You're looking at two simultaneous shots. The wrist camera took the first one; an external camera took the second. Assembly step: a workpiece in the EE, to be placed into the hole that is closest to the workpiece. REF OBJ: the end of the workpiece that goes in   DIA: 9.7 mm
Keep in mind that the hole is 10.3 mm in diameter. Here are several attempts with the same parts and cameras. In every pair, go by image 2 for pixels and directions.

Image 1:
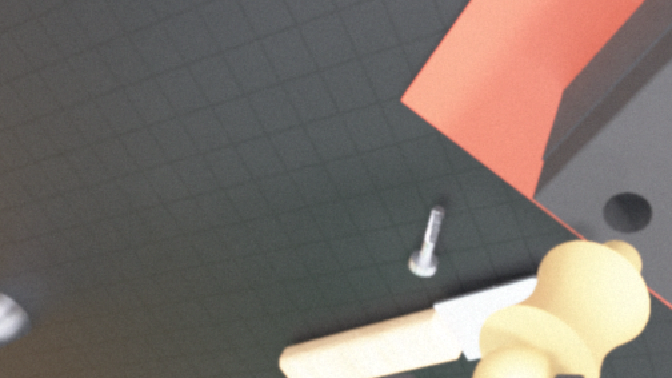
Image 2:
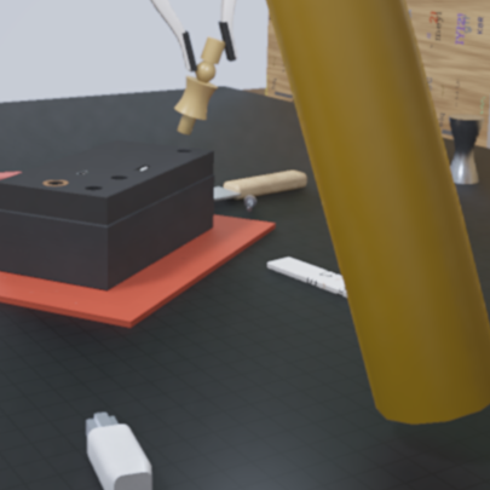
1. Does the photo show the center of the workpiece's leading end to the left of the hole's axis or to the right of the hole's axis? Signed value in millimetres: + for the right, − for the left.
-0.5

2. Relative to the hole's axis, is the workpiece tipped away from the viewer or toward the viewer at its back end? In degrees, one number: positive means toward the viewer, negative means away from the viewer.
0

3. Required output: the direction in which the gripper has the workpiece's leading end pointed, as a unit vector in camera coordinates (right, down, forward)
[-0.33, 0.92, 0.20]

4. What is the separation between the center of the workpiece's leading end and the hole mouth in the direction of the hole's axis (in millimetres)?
12.3 mm

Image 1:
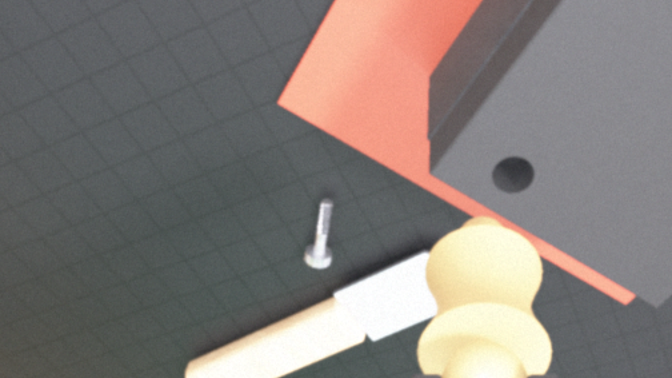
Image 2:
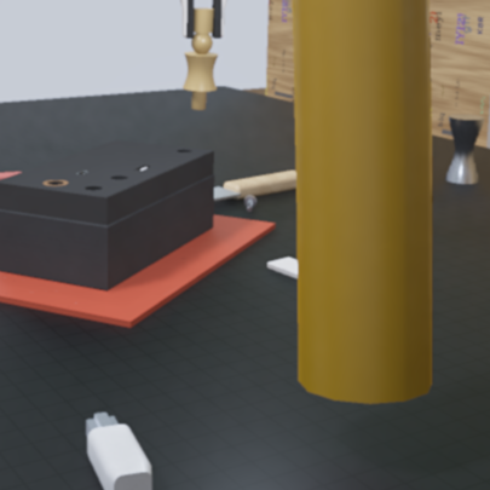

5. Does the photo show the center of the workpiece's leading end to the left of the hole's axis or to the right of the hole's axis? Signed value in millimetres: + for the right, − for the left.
9.4

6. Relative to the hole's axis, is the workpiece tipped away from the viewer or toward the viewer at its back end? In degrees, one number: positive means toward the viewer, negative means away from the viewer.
2

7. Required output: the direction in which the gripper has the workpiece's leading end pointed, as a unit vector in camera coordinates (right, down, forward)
[-0.05, 0.97, 0.24]

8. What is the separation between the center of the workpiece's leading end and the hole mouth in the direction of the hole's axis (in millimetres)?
30.2 mm

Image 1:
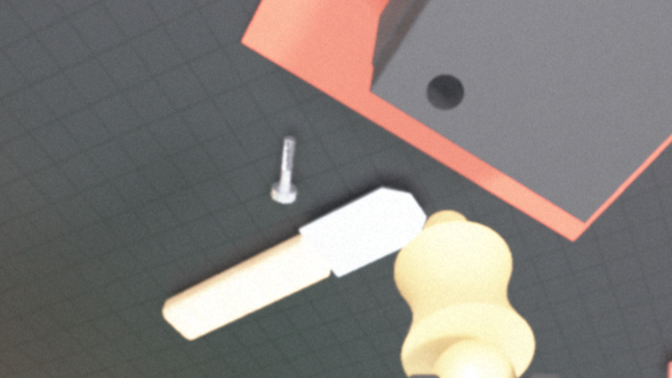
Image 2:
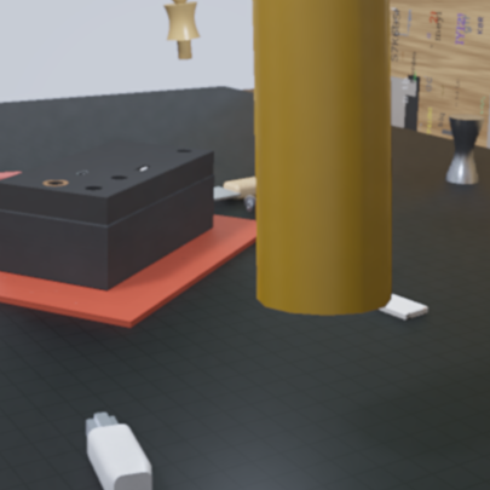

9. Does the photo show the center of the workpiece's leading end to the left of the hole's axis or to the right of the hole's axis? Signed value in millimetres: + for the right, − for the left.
0.0

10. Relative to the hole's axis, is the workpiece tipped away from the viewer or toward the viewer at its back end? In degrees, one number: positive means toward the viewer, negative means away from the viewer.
1

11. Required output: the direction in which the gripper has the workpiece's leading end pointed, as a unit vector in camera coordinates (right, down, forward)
[0.09, 0.97, 0.22]

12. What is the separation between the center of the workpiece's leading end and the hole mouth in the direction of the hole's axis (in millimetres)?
63.7 mm

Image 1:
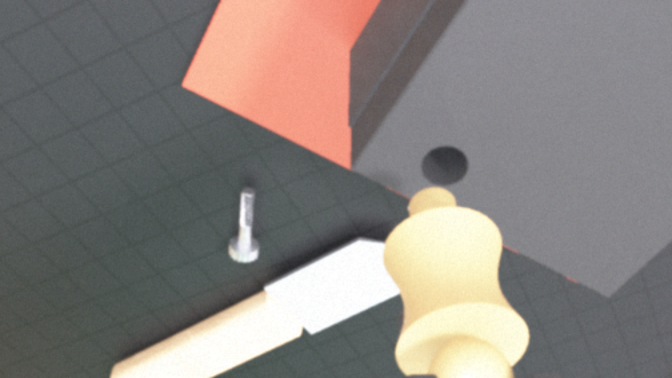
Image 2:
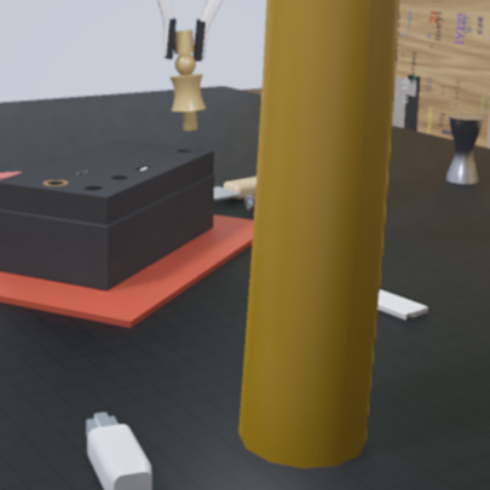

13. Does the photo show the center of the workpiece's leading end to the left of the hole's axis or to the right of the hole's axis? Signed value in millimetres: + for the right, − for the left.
4.0

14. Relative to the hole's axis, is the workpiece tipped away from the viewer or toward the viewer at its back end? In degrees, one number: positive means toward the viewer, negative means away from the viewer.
-3

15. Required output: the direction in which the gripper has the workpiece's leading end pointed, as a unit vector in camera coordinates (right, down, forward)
[0.08, 0.98, 0.15]

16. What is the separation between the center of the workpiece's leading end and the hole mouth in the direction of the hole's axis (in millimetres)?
15.1 mm
